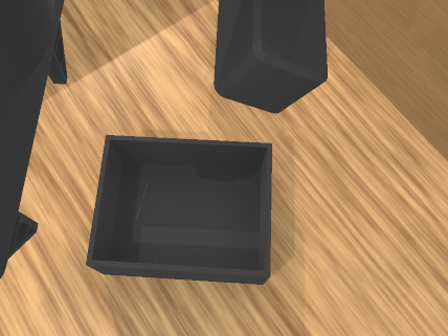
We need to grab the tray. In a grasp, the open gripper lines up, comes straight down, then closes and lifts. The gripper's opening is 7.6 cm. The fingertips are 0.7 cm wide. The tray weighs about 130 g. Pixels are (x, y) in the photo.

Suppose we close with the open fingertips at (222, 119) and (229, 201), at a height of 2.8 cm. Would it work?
Yes
